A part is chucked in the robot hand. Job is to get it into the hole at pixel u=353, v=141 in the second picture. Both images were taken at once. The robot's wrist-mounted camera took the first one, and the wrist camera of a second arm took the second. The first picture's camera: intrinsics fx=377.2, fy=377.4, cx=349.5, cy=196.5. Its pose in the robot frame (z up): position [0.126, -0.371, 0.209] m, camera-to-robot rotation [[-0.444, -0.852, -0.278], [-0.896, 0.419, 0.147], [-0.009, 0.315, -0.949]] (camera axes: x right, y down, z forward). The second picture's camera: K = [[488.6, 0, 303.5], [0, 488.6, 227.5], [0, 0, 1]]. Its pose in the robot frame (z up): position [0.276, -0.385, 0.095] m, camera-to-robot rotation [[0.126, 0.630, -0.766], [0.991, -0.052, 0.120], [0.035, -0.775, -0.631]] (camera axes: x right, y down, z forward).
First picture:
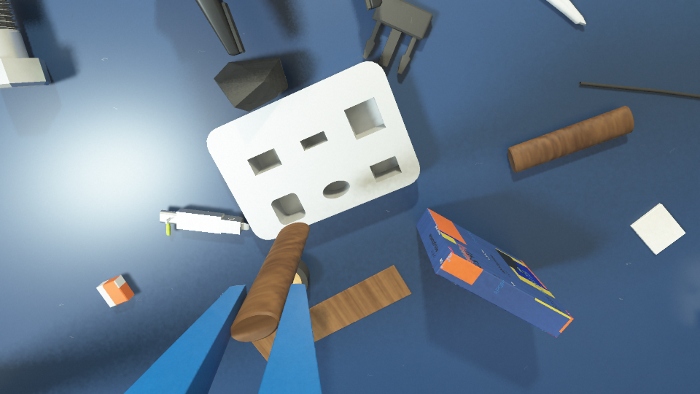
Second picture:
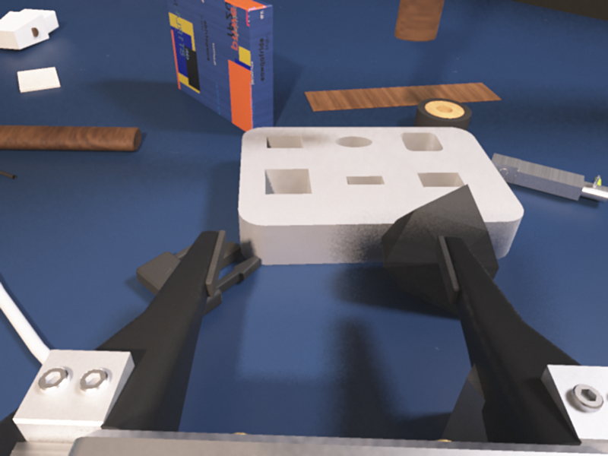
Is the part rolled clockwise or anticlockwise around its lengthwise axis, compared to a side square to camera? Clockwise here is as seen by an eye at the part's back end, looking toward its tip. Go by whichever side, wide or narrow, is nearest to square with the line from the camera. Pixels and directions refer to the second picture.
Anticlockwise

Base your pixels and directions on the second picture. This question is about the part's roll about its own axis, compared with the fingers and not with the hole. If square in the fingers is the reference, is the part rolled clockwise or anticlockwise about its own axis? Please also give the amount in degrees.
Anticlockwise, 24°

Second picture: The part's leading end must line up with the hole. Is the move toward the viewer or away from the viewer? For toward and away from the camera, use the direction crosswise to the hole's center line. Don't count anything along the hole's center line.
Toward

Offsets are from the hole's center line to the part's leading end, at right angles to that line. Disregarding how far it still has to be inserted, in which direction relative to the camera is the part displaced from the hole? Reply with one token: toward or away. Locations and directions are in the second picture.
away

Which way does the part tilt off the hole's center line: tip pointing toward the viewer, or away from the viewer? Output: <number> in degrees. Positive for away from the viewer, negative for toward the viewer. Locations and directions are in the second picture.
0

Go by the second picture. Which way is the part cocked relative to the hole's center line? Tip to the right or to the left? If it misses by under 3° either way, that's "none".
none
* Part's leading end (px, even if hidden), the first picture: (293,232)
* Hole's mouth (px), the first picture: (336,189)
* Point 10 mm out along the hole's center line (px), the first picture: (335,194)
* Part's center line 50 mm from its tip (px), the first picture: (272,284)
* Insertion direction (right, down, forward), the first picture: [0.01, -0.31, 0.95]
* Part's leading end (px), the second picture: (414,37)
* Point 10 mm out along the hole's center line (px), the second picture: (355,123)
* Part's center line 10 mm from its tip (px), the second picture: (419,13)
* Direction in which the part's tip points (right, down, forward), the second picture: [-0.06, 0.78, 0.63]
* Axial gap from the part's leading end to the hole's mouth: 51.2 mm
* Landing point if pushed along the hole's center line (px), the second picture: (396,142)
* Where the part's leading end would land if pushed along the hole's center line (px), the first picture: (305,200)

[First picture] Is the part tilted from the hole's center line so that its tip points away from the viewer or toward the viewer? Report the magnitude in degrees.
Toward, 1°

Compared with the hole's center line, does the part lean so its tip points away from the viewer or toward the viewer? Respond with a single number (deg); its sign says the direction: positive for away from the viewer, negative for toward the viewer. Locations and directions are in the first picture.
-1
